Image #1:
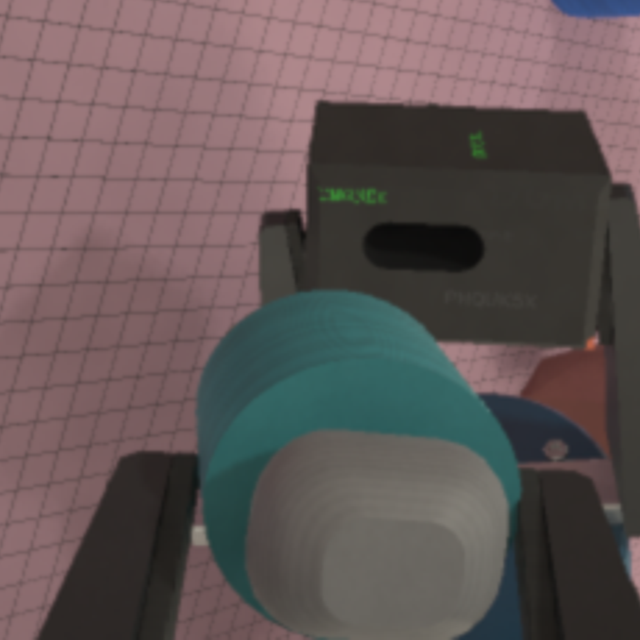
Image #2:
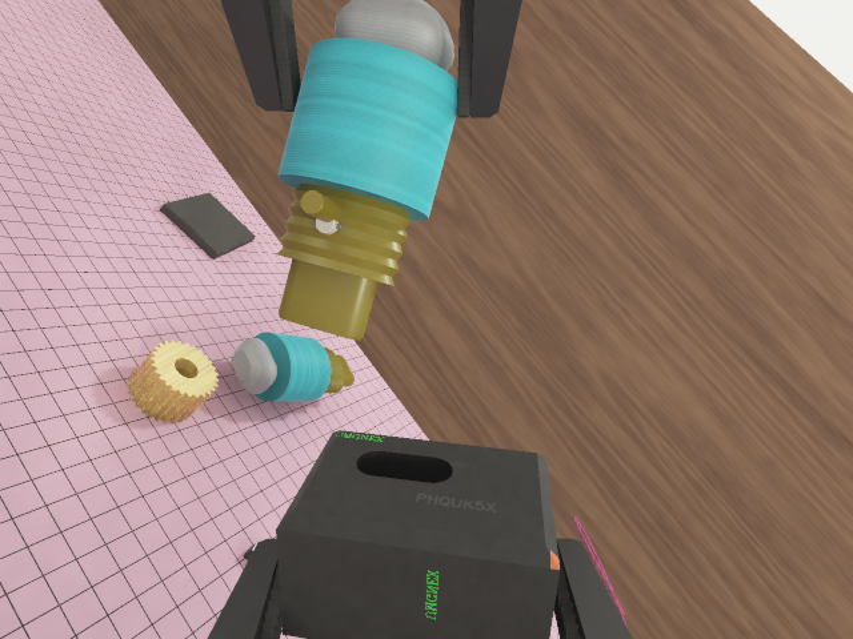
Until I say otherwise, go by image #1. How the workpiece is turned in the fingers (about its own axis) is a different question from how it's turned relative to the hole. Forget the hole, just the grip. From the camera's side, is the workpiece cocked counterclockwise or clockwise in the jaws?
clockwise
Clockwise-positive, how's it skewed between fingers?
+6°
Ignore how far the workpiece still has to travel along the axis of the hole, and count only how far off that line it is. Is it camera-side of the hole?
Yes.
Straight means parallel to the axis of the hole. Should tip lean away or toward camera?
toward
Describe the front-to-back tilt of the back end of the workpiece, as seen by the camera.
Leaning toward the camera
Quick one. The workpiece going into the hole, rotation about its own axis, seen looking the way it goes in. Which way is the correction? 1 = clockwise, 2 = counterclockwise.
2
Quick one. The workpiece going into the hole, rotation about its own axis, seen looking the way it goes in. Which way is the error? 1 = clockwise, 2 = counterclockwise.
1
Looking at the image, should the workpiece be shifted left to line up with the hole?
No
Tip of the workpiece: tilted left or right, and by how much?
Left by 11°
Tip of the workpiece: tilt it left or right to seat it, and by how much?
Right by 11°
